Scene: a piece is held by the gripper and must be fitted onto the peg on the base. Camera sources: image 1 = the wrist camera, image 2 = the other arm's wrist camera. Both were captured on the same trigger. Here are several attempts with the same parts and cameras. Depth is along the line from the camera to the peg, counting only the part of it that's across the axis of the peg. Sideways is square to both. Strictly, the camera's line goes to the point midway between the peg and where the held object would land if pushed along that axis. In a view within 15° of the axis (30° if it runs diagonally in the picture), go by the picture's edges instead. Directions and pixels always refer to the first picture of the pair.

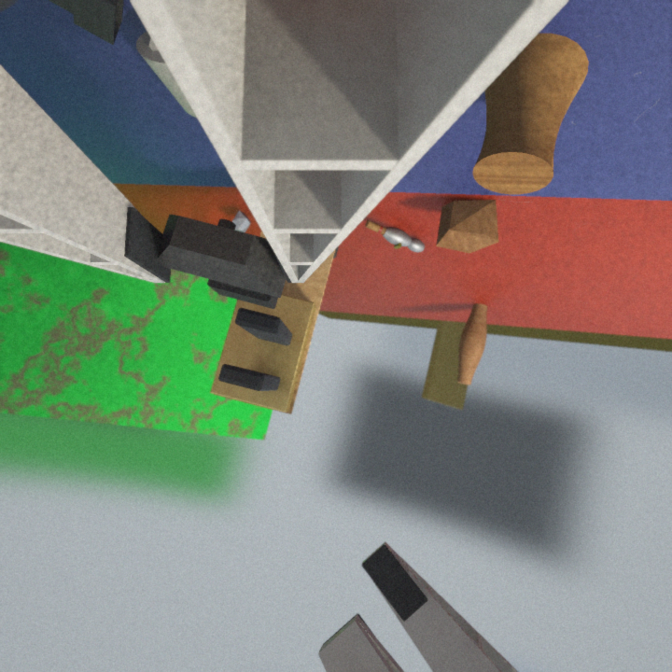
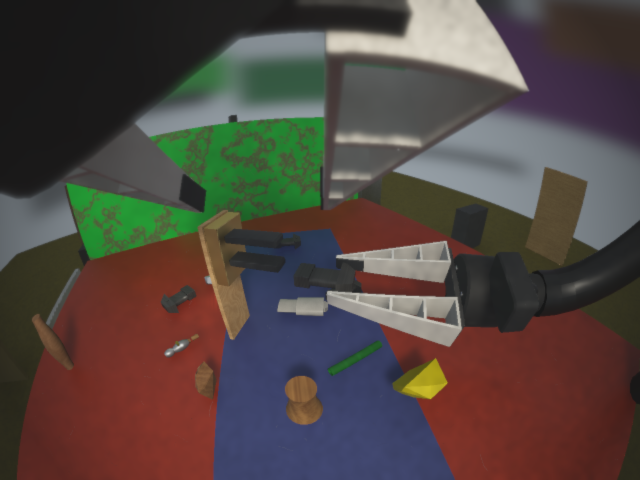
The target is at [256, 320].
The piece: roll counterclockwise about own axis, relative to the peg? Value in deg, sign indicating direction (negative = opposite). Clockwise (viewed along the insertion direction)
-1
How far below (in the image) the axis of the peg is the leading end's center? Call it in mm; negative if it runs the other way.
-12.5
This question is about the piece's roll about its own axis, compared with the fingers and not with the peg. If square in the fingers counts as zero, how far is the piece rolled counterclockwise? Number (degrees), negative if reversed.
-15
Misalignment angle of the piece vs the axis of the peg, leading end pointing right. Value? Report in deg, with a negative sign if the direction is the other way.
0
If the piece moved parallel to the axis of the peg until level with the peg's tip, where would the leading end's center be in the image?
[256, 294]
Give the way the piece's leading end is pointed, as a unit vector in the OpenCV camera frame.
[0.00, 0.13, 0.99]

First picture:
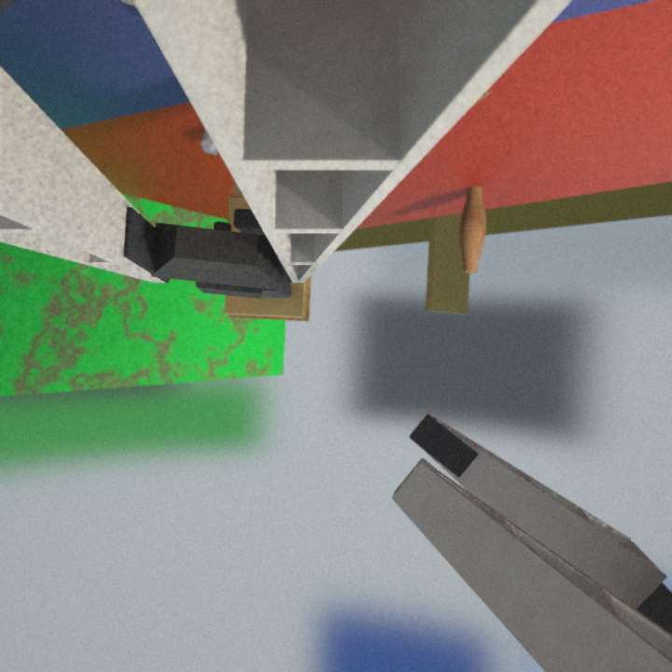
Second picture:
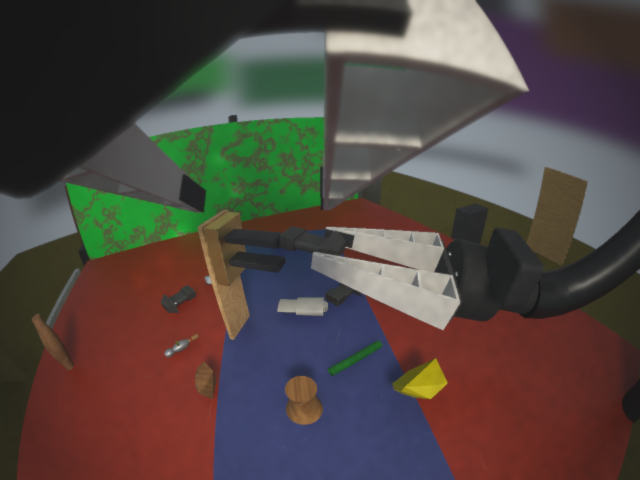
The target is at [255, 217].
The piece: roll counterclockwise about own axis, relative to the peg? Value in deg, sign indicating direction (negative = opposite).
-2
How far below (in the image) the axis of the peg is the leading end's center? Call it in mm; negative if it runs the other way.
28.7
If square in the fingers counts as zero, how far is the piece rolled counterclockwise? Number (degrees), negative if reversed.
-4
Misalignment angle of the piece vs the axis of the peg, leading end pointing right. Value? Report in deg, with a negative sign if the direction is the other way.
-9
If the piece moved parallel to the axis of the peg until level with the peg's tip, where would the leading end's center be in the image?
[235, 281]
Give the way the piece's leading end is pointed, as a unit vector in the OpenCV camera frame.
[-0.15, 0.05, 0.99]

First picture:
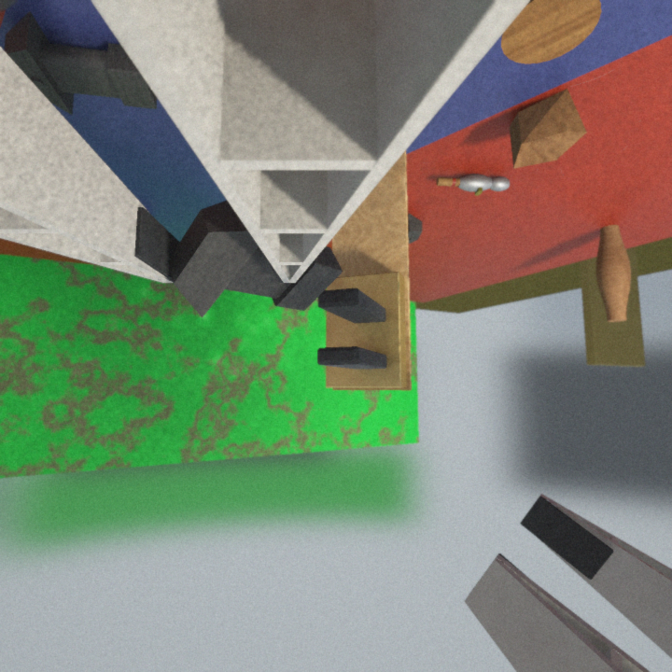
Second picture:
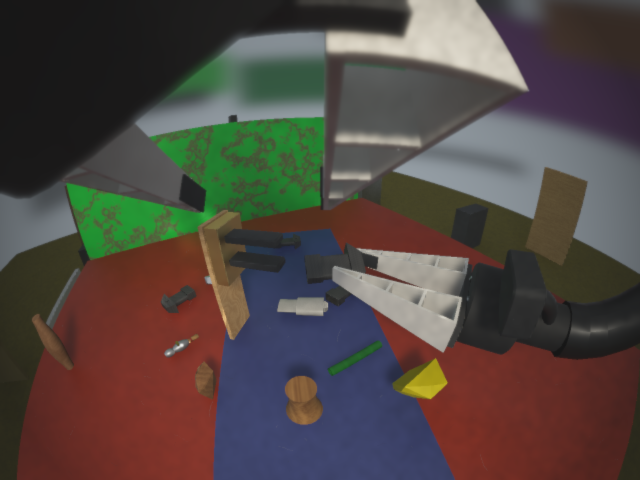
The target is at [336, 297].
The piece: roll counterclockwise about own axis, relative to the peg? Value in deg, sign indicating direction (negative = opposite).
31
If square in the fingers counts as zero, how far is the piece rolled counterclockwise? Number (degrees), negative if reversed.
31
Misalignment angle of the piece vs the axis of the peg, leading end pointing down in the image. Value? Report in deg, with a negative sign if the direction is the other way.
-12
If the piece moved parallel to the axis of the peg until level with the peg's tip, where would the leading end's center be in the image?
[337, 292]
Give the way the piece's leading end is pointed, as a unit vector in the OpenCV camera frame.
[0.67, 0.07, 0.74]

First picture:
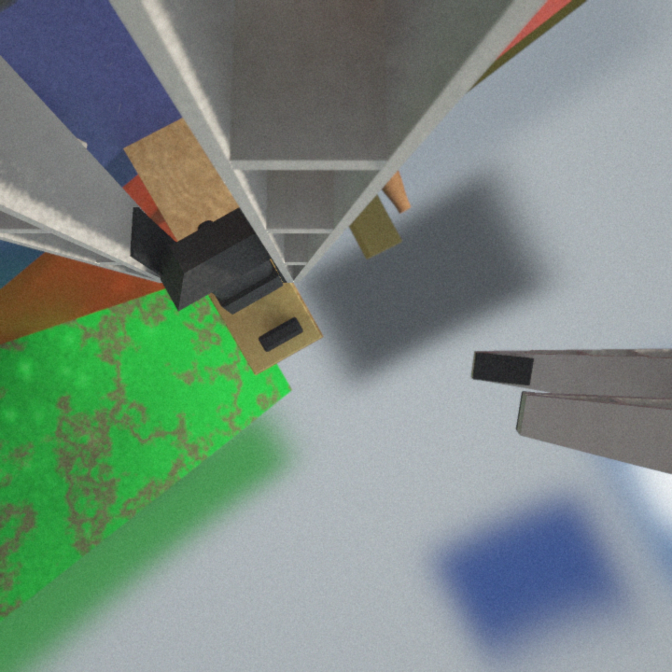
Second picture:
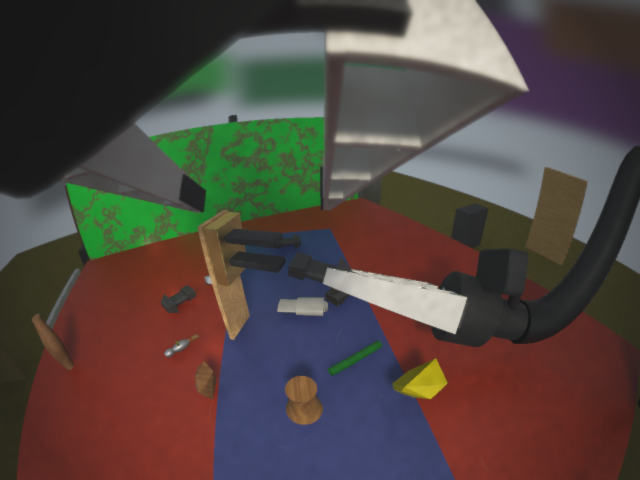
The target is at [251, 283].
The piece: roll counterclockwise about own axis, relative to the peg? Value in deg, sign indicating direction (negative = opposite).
1
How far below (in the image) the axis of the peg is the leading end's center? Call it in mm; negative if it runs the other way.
2.6
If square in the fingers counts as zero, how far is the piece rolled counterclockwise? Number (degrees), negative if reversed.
31
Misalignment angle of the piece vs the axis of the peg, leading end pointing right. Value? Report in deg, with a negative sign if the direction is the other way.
6
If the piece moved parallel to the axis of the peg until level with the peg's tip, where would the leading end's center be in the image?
[252, 288]
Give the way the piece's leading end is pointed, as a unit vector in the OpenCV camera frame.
[0.00, 0.13, 0.99]

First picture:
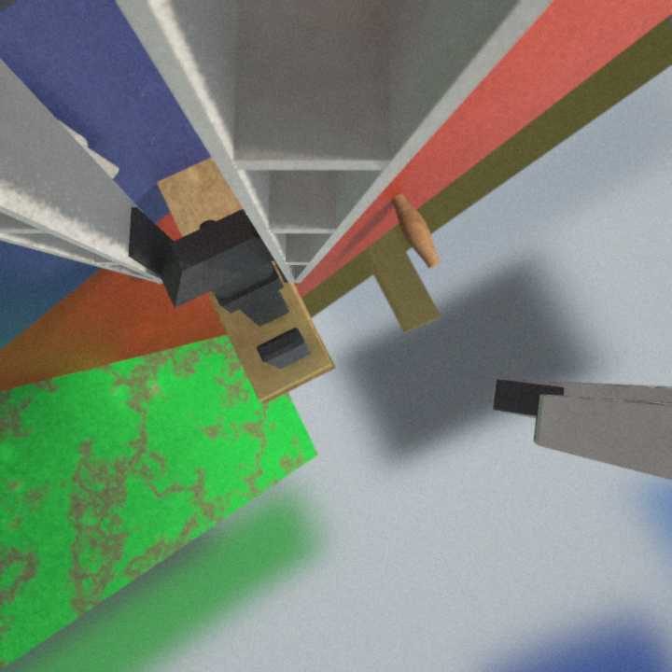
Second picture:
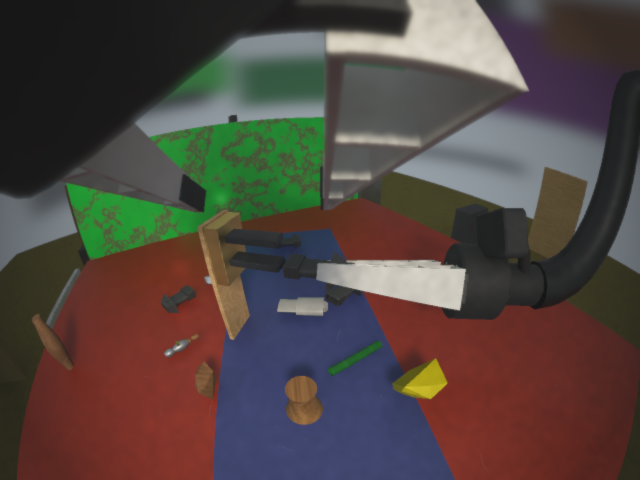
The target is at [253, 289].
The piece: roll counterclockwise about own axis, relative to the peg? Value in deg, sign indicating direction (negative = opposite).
0
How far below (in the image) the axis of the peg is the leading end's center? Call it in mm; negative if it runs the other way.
0.1
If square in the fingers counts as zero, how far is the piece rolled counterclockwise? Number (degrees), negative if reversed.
27
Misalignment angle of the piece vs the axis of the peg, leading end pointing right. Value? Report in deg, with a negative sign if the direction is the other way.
0
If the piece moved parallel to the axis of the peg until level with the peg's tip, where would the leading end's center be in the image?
[253, 290]
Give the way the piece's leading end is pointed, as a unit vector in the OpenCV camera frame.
[0.00, 0.13, 0.99]

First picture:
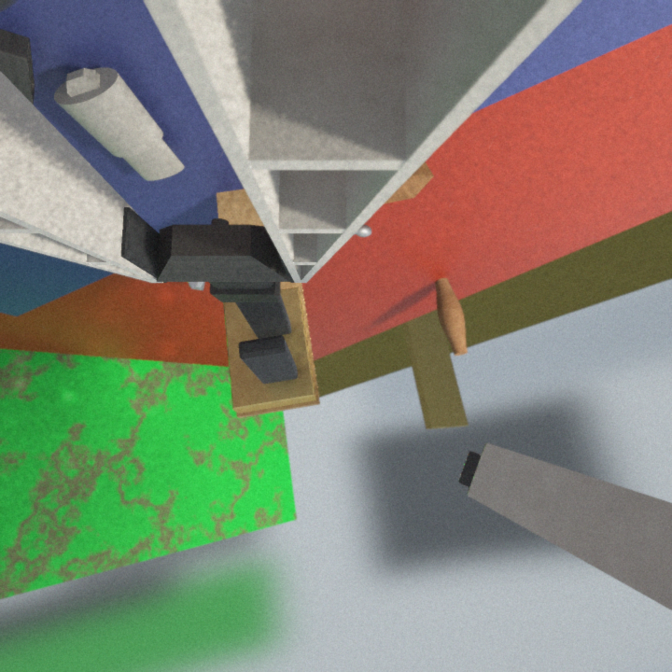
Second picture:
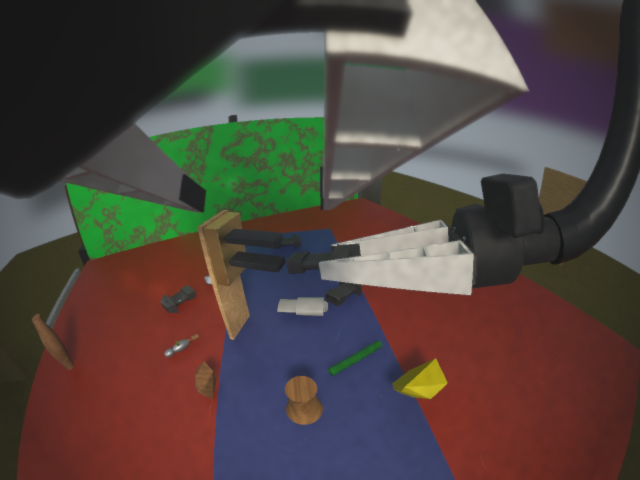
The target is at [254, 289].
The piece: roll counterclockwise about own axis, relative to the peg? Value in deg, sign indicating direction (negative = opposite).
-10
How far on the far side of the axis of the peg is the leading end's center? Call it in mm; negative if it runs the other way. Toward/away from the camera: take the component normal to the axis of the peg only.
-3.5
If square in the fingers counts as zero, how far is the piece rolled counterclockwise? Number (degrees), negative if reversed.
0
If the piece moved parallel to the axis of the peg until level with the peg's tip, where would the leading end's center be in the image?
[255, 296]
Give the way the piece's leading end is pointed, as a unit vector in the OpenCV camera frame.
[0.00, 0.13, 0.99]
